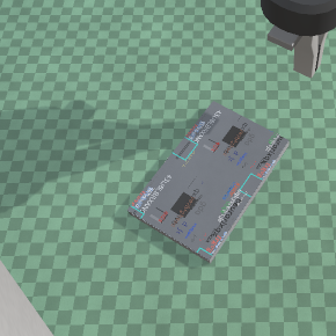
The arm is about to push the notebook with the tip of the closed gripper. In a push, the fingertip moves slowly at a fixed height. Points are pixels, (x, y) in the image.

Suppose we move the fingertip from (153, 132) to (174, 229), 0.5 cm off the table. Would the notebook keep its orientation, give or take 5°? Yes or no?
No
